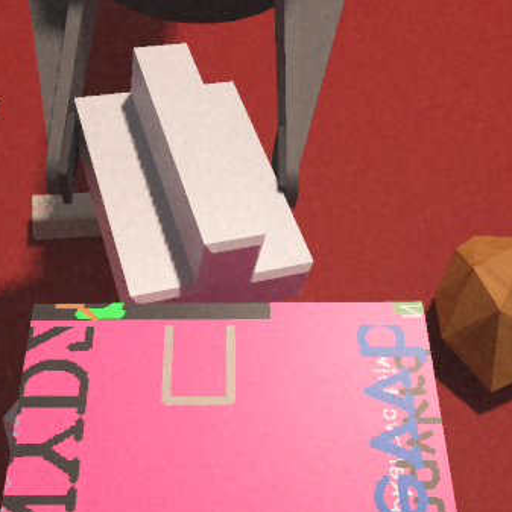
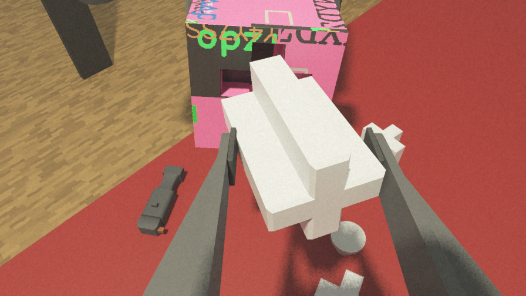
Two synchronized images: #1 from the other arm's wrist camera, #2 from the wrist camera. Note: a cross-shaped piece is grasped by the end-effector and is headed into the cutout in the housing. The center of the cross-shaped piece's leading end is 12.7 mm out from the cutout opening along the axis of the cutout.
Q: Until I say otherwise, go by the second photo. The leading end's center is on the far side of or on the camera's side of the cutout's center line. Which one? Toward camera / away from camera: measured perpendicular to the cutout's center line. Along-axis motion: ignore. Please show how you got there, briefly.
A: The second photo: leading end at [267, 97], cutout at [265, 85]
The first photo: leading end at [223, 300], cutout at [224, 369]
Let g be the gap along the axis, d the offset away from the second photo's camera, and s the offset to the right in the second photo
s ≈ 0.4 mm
In the second photo it looks 4.7 mm out along the axis: 0.54 g + 0.84 d = 4.7
In the first photo it looks 12.6 mm out along the axis: 0.91 g - 0.41 d + 0.05 s = 12.6
Solving: g = 12.7 mm, d = -2.6 mm
Answer: Camera's side
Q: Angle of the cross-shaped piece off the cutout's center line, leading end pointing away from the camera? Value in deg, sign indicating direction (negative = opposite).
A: -2
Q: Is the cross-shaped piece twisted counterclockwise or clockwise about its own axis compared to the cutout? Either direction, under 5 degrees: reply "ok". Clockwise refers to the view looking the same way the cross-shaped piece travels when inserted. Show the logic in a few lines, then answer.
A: Across its leading end, its midline runs from [225, 108] to [307, 87]
Matched to the cutout, that would run from [225, 103] to [306, 92]
So it's rolled about 9° counterclockwise
Answer: Counterclockwise
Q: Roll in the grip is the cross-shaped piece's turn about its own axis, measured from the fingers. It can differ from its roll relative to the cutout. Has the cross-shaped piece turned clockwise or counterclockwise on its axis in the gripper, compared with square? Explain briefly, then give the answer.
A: Across its leading end, its midline runs from [225, 108] to [307, 87]
Square in the fingers, that would run from [225, 106] to [306, 90]
So it's rolled about 4° counterclockwise
Answer: Counterclockwise
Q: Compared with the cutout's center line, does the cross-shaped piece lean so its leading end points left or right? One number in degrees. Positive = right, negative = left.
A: -17
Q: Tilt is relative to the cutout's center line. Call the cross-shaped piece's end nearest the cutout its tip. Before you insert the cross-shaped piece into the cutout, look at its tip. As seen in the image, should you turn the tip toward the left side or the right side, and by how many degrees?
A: The right side, 17 degrees
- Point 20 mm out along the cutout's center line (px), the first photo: [224, 273]
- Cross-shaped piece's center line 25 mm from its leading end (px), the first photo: [186, 197]
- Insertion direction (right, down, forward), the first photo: [0.02, 0.82, -0.57]
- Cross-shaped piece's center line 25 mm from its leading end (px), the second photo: [292, 140]
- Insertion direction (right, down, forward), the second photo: [-0.02, -0.68, 0.73]
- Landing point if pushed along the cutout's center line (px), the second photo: [266, 79]
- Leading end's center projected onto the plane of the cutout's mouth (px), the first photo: [223, 363]
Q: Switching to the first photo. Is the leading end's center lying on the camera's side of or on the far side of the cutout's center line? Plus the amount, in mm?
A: 2.6 mm to the camera's side
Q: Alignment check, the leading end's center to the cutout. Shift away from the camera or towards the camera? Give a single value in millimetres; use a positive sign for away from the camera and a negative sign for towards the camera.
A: 2.6
